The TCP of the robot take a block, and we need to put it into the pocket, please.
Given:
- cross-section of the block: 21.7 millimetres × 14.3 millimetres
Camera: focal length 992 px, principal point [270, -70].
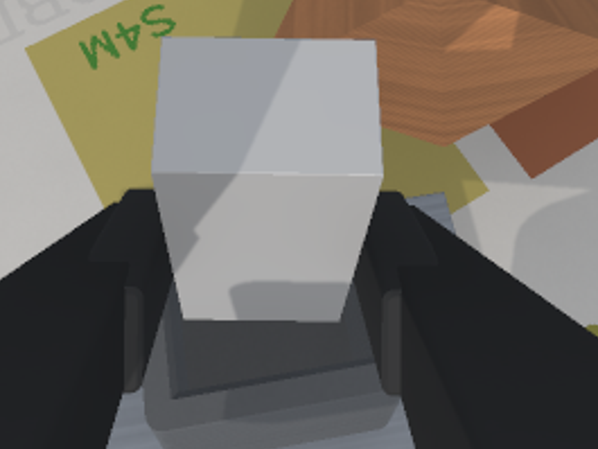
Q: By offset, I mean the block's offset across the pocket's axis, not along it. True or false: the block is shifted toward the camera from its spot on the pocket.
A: False
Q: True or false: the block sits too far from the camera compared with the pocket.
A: True
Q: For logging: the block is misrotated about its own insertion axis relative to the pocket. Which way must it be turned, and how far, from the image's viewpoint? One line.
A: counterclockwise 10 degrees
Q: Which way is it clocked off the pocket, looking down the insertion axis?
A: Clockwise
